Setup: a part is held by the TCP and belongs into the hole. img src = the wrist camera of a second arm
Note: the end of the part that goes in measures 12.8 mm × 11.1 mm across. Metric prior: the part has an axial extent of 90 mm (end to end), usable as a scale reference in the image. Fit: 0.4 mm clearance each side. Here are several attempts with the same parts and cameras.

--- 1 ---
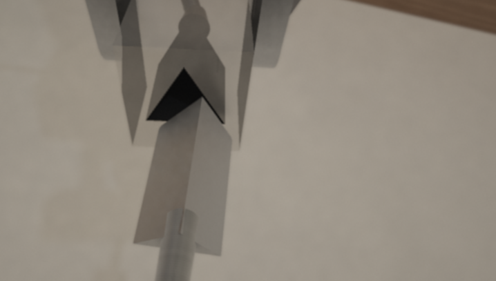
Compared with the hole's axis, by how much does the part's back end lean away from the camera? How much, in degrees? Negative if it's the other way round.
14

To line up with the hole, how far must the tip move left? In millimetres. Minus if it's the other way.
2.4

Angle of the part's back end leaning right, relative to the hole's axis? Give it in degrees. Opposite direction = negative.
-4
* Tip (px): (198, 120)
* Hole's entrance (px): (184, 105)
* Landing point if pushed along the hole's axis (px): (199, 107)
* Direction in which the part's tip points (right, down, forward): [0.12, -0.85, 0.52]
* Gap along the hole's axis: 3.1 mm

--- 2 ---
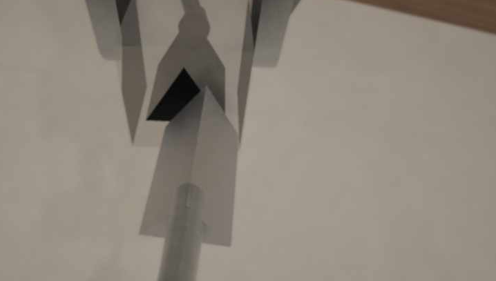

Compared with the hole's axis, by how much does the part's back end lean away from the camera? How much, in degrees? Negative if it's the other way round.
5

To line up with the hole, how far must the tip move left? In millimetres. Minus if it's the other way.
3.3

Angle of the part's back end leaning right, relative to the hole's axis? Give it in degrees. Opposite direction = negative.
-4
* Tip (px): (203, 115)
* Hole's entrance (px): (184, 105)
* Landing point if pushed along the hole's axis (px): (204, 106)
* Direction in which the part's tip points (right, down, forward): [0.11, -0.76, 0.64]
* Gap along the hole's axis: 2.0 mm

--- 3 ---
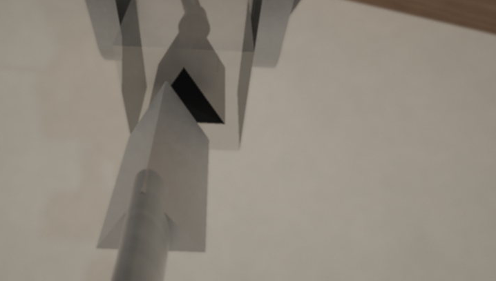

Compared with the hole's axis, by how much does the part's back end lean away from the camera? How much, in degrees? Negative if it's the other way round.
-6

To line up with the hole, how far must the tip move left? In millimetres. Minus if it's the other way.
-2.3
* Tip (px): (168, 118)
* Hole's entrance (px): (184, 105)
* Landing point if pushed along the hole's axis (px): (172, 95)
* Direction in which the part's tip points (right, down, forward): [0.02, -0.64, 0.77]
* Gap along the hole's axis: 5.3 mm

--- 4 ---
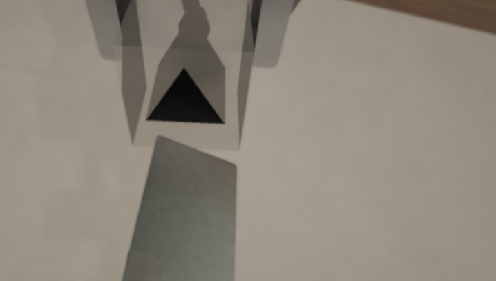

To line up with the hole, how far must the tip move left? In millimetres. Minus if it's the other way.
1.5

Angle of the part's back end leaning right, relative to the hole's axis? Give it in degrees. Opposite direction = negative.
-2
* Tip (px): (188, 162)
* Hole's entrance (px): (184, 105)
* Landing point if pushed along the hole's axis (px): (192, 112)
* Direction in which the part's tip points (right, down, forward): [0.07, -0.71, 0.70]
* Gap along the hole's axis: 10.6 mm

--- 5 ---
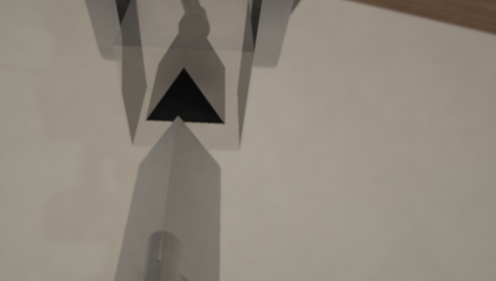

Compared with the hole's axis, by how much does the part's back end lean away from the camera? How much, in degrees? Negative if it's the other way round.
0

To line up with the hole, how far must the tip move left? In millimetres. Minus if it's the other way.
0.0

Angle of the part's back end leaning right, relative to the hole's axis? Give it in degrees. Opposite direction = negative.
0
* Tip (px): (179, 148)
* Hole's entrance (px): (184, 105)
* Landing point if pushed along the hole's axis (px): (184, 105)
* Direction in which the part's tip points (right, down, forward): [0.03, -0.71, 0.70]
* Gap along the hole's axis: 9.4 mm

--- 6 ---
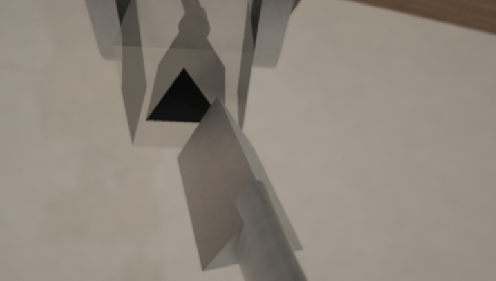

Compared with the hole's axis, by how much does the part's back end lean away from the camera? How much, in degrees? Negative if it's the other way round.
-9

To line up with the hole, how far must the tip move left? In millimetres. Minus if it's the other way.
5.4

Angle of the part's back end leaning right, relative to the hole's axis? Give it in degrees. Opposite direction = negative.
14
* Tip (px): (215, 133)
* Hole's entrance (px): (184, 105)
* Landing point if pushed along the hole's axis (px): (216, 106)
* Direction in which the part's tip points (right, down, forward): [-0.23, -0.60, 0.77]
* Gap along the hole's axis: 6.0 mm

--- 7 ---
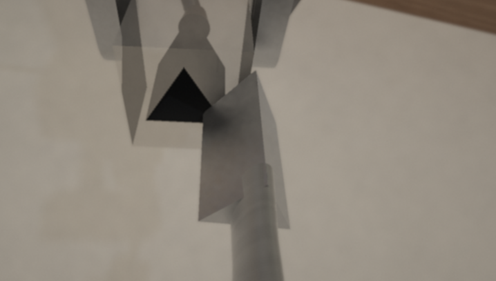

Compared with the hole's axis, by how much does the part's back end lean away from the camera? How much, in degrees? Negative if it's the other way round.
4

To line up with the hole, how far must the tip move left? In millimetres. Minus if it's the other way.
10.0

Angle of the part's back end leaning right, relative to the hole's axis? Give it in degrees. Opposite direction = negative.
0
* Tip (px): (244, 101)
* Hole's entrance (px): (184, 105)
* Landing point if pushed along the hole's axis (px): (244, 99)
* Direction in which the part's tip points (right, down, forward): [0.02, -0.76, 0.66]
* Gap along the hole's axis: 0.5 mm

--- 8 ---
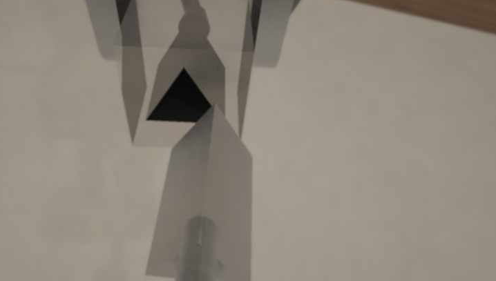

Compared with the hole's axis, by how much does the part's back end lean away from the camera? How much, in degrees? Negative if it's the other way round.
2

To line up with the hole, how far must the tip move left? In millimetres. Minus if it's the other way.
4.8

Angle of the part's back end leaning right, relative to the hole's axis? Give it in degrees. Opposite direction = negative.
-3
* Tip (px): (213, 135)
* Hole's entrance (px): (184, 105)
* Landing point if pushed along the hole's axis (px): (214, 100)
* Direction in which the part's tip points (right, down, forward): [0.09, -0.73, 0.67]
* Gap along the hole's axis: 7.8 mm
